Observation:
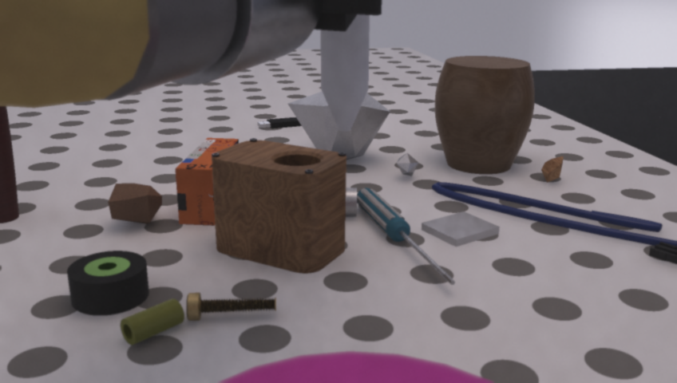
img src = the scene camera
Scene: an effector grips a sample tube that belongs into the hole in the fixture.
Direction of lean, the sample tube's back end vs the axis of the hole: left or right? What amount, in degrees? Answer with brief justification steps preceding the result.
Tip at [344, 129]
50 mm back along its center line: [344, 48]
If it were straight, that would be at [345, 48]
The difference has a component of 1.1 px left
At about 1.68 px/mm, that's 1.1 / 1.68 = 0.7 mm
Its back end leans asin(0.7 / 50) = 1° that way, so its tip points right
Answer: Left, 1 deg

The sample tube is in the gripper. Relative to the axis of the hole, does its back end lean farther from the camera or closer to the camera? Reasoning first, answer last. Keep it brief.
If it were straight, the sample tube would be seen about 76° from end-on
It's seen about 73° from end-on
Its back end leans 76 - 73 = 3° closer to the camera, so its tip points farther from the camera
Answer: Closer
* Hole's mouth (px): [297, 158]
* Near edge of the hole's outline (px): [296, 165]
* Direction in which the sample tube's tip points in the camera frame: [0.00, 0.93, 0.37]
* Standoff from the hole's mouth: 21.7 mm
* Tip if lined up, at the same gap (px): [297, 125]
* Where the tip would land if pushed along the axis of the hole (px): [344, 163]
